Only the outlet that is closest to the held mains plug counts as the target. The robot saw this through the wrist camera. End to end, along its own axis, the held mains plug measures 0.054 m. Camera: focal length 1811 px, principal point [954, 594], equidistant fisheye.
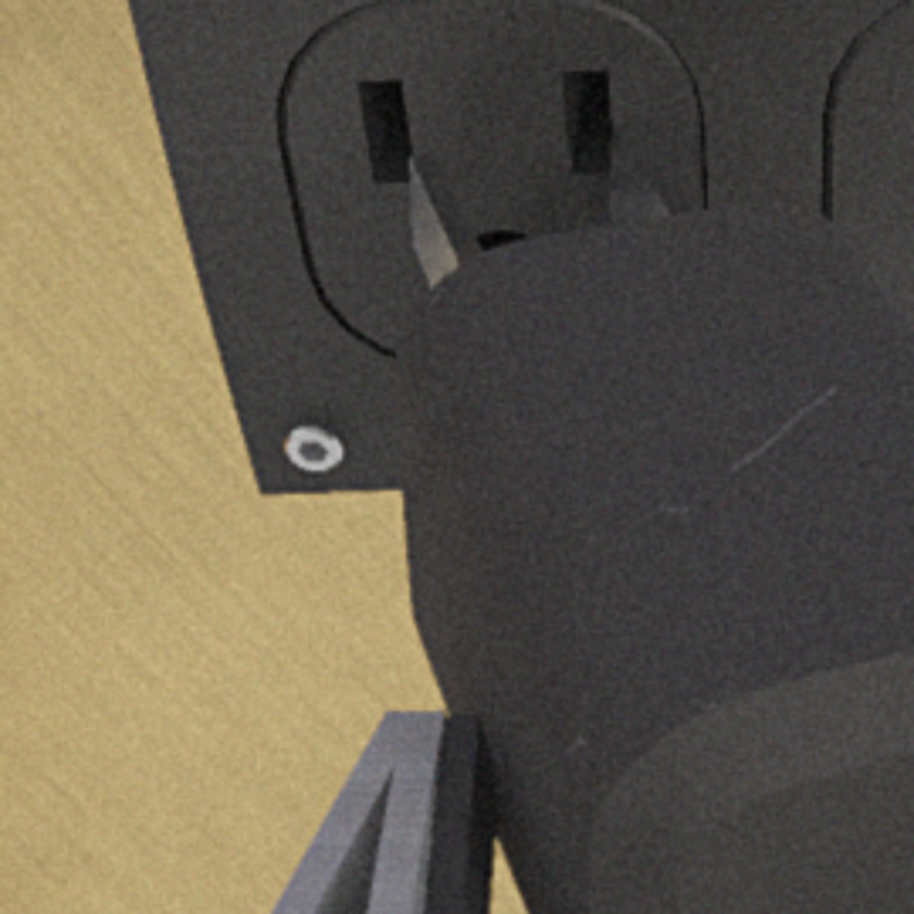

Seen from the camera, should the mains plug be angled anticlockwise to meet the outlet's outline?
Yes
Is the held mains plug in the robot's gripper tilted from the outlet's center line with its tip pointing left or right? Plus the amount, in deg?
Left, 21°
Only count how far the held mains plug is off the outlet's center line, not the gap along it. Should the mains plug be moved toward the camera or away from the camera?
toward the camera
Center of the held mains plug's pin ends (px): [521, 248]
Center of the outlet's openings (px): [495, 194]
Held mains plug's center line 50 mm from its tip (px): [848, 861]
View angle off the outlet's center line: 36°
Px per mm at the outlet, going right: 15.6
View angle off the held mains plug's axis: 38°
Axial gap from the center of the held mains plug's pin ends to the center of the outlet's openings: 3.1 mm
